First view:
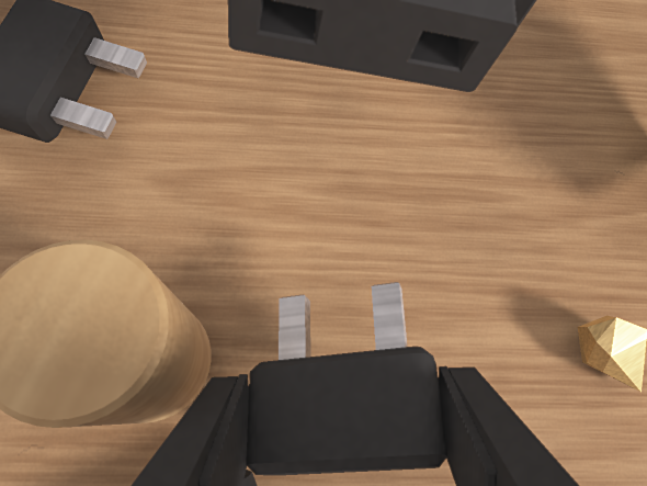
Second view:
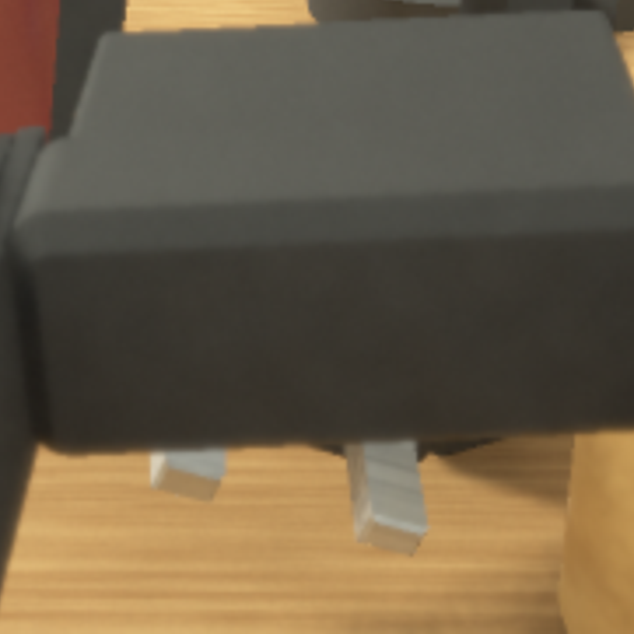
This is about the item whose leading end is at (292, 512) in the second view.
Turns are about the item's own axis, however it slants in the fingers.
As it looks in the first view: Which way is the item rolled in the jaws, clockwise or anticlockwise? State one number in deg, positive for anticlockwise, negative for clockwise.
14
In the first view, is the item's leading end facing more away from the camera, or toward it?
away
